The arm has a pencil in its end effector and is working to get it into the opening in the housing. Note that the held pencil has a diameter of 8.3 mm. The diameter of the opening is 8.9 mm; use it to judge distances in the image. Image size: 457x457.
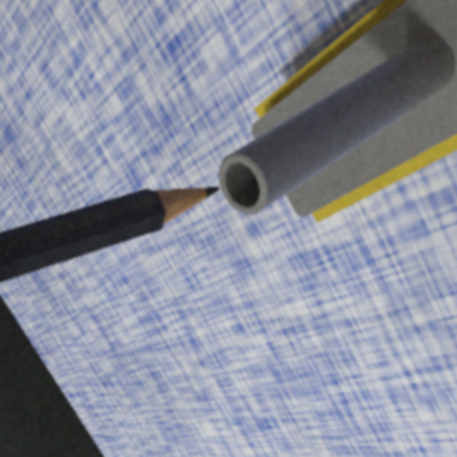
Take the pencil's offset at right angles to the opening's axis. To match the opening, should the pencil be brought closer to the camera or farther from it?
Closer

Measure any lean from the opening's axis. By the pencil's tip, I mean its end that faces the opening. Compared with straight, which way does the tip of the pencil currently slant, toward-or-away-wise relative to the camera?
Toward the camera

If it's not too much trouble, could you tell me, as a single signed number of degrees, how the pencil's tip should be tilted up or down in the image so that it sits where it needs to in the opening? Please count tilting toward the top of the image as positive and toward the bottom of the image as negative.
+12°
